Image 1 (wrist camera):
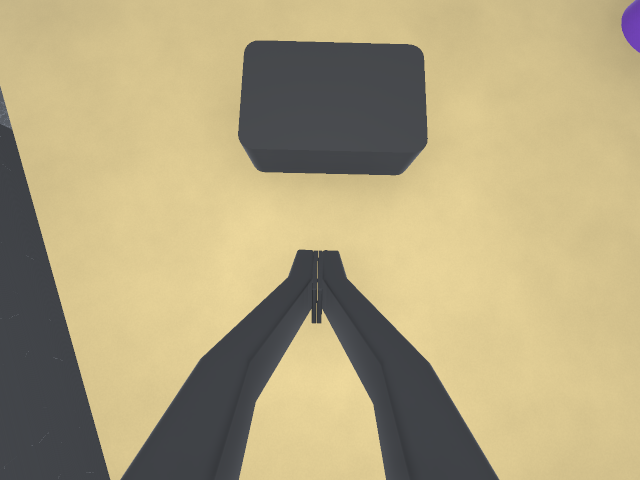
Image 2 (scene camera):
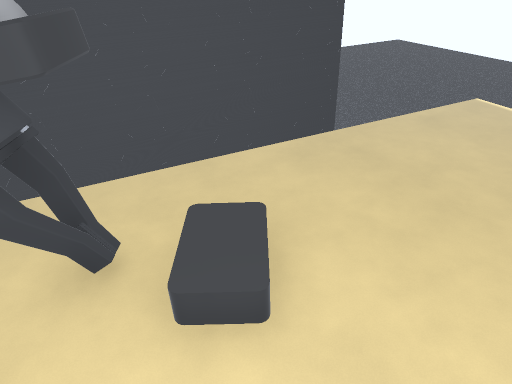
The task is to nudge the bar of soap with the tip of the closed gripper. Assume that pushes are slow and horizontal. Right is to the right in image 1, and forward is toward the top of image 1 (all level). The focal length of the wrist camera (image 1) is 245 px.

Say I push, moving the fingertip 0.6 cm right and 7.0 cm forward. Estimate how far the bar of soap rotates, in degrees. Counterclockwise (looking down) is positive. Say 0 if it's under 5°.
0

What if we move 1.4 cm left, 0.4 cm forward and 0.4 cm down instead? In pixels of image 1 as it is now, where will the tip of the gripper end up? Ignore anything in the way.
(289, 257)

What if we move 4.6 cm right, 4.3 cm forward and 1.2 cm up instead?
(416, 172)
